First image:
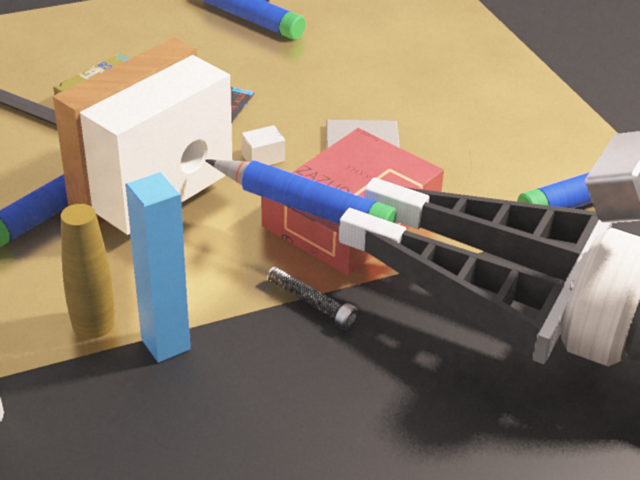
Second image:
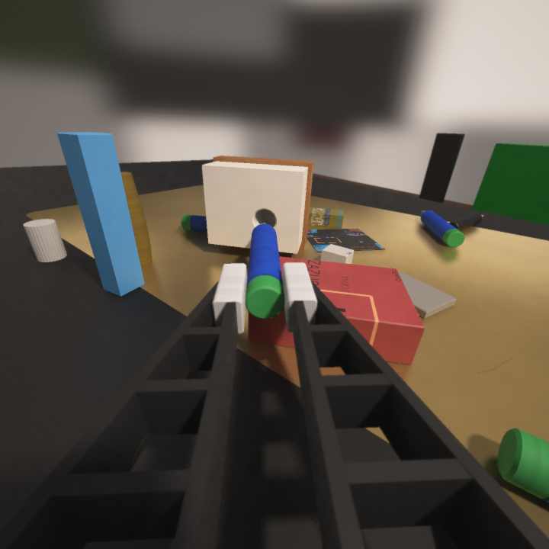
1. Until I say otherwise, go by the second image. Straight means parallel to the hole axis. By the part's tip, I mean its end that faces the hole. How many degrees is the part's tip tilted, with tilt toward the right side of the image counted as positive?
-14°
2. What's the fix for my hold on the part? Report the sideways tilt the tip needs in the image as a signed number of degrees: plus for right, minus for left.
14°
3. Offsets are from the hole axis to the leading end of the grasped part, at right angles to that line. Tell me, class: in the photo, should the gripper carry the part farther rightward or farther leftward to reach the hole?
It should carry it farther leftward.
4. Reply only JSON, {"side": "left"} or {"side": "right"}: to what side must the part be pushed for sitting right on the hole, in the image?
{"side": "left"}
